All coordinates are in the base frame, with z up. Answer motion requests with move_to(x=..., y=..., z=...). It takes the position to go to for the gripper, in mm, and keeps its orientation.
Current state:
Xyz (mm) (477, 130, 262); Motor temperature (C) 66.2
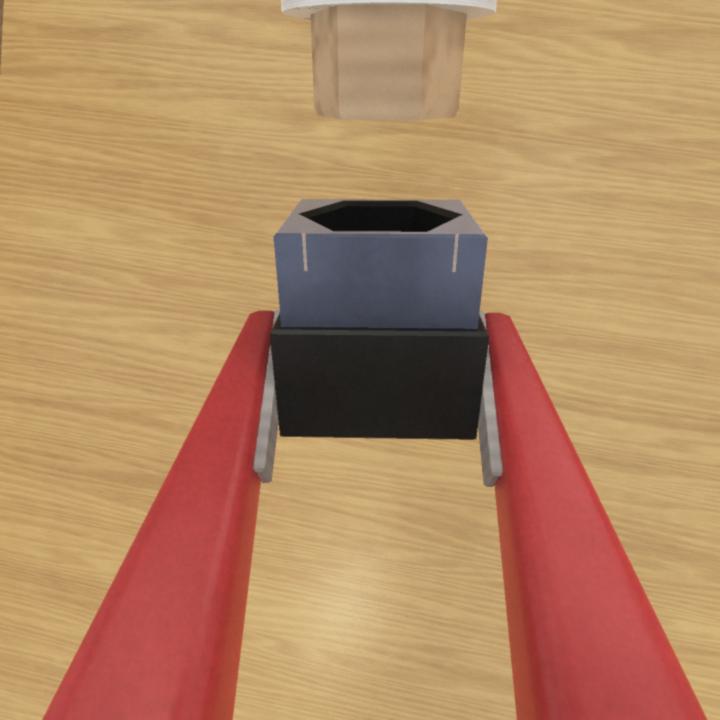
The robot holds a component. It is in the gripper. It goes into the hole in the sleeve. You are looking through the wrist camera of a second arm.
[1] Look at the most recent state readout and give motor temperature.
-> 66.2 C
